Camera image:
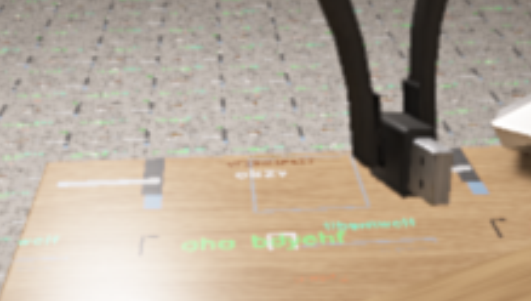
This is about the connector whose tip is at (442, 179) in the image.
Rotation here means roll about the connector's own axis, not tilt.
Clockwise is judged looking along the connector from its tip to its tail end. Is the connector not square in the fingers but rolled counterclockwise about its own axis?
no

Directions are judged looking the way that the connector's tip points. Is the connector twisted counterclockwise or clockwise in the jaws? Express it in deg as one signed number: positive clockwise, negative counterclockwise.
-8

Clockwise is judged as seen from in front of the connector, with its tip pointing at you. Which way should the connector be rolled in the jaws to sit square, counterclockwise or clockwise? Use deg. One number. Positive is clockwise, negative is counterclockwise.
-8
